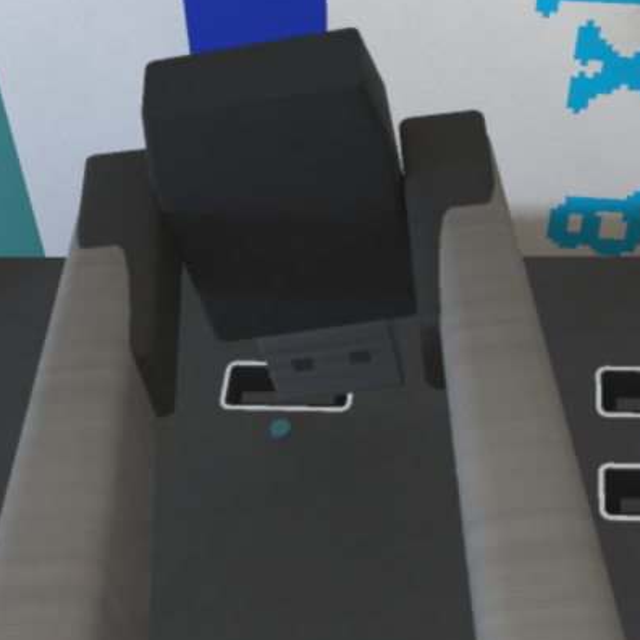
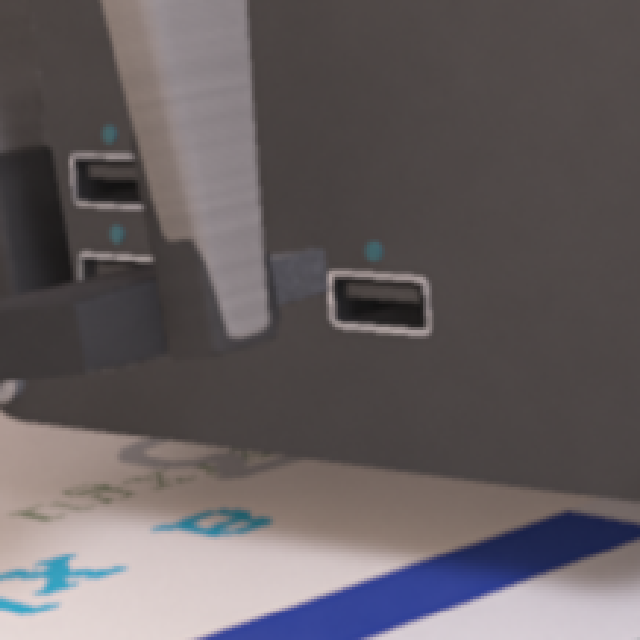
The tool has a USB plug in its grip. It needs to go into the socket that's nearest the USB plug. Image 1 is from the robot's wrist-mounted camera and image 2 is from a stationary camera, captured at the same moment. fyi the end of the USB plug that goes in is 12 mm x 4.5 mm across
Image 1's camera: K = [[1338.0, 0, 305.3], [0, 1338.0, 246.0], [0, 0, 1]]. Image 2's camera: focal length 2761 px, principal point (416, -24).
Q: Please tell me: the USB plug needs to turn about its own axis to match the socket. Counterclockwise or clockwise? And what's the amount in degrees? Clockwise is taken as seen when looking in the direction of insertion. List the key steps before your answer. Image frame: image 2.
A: Across its tip, its midline runs from (279, 253) to (287, 296)
Matched to the socket, that would run from (282, 253) to (284, 296)
So it's rolled about 8° counterclockwise
Answer: 8 deg clockwise
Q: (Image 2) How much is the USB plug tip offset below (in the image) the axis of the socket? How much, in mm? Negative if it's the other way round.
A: -5.3
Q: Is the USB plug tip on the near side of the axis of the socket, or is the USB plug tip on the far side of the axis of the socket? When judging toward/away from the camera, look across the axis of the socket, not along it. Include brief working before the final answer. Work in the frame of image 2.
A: Image 2: tip at (283, 274), socket at (378, 302)
Image 1: tip at (341, 376), socket at (287, 386)
Let g be the gap along the axis, d the offset away from image 2's camera, and s the offset downward in image 2
s ≈ -5.3 mm
In image 2 it looks 8.6 mm out along the axis: 0.67 g + 0.75 d + 0.01 s = 8.6
In image 1 it looks 5.2 mm across the axis (right is positive): 1.0 d + 0.07 s = 5.2
Solving: g = 6.7 mm, d = 5.6 mm
Answer: Far side
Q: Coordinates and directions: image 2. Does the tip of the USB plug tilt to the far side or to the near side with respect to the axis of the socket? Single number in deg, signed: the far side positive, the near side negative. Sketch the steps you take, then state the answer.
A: If it were straight, the USB plug would be seen about 43° from end-on
It's seen about 40° from end-on
Its rear end leans 43 - 40 = 3° to the near side, so its tip points to the far side
Answer: 3
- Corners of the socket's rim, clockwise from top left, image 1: (231, 365), (351, 366), (346, 407), (223, 405)
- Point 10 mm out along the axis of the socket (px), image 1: (272, 325)
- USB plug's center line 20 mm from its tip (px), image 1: (300, 239)
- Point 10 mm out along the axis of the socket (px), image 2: (314, 321)
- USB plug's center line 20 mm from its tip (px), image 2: (154, 308)
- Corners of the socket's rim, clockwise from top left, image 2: (330, 274), (424, 281), (427, 331), (334, 322)
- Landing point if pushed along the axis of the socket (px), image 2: (326, 263)
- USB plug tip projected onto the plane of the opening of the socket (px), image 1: (349, 417)
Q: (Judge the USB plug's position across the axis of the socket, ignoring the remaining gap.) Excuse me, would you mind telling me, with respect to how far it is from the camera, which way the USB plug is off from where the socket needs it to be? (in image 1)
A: Too near the camera
